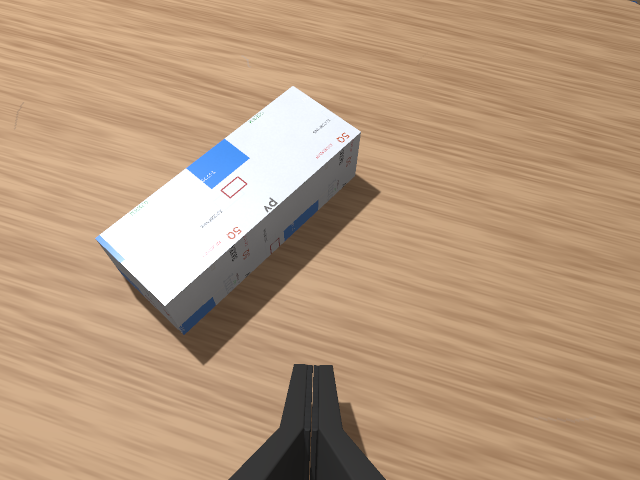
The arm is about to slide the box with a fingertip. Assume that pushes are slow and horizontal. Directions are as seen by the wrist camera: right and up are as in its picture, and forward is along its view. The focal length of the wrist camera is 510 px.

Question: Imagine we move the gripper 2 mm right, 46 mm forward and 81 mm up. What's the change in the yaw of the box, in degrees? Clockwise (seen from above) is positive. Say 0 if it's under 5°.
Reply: -19

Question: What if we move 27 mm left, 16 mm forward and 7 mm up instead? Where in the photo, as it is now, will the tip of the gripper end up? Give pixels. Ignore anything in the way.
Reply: [236, 357]
